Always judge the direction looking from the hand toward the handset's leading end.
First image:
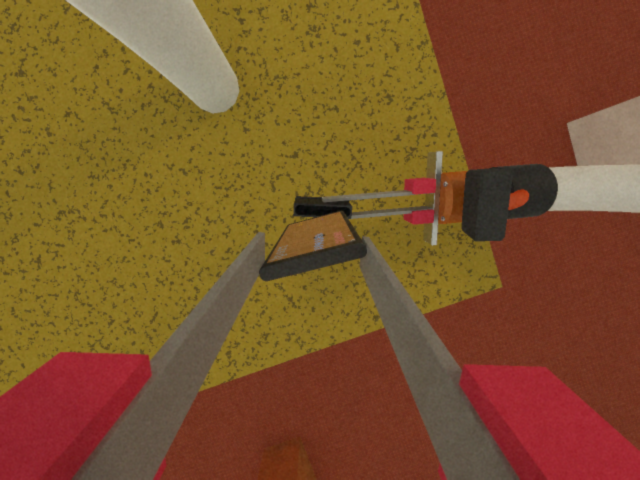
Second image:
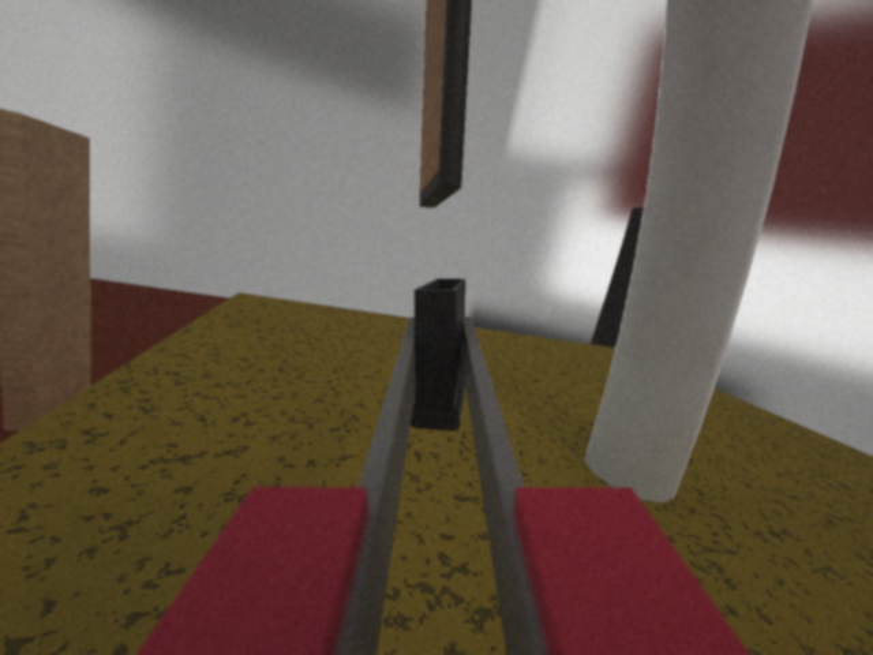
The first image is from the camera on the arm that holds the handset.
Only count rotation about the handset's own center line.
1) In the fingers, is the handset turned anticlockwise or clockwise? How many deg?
17° anticlockwise
